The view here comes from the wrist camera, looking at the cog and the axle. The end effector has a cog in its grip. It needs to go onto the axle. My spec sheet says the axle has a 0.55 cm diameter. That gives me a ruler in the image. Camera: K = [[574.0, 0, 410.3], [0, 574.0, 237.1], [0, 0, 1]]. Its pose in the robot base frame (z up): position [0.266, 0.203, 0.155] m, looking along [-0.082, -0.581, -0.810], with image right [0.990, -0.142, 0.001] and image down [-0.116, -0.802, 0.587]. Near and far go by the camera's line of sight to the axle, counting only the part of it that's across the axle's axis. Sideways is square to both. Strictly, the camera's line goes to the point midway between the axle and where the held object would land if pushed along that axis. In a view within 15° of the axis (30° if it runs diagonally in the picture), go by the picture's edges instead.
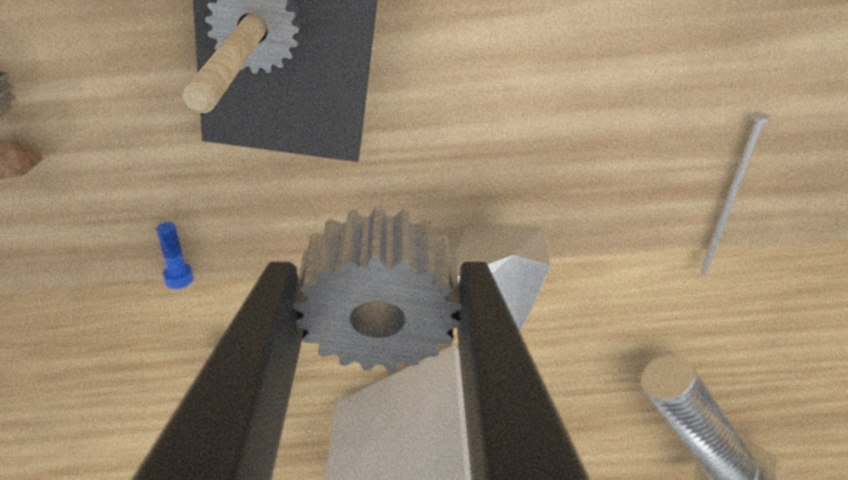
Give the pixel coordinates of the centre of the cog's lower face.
[379, 267]
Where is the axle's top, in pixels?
[197, 100]
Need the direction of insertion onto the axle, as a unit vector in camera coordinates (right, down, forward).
[0.00, -0.59, 0.81]
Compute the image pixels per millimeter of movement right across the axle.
6.3
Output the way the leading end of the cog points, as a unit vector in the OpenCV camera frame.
[-0.01, -0.65, 0.76]
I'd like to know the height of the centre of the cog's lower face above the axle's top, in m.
0.0316
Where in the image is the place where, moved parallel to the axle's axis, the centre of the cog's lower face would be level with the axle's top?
[387, 158]
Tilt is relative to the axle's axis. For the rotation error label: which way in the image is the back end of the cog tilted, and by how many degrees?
Right, 2°
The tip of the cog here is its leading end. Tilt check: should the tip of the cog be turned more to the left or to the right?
right
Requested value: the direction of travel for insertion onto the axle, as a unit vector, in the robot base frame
[0.00, 0.00, -1.00]
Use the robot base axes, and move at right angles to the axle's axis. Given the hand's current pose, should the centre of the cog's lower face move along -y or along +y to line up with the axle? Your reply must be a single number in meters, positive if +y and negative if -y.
+0.0156
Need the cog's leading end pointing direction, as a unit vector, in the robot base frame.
[0.00, 0.08, -1.00]
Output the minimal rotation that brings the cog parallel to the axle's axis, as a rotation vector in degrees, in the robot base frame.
[-5, 0, 0]
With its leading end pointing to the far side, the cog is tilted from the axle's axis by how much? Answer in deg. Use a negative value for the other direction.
-4
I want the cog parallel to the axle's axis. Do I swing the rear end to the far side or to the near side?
Near side
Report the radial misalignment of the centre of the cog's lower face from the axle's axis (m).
0.0340
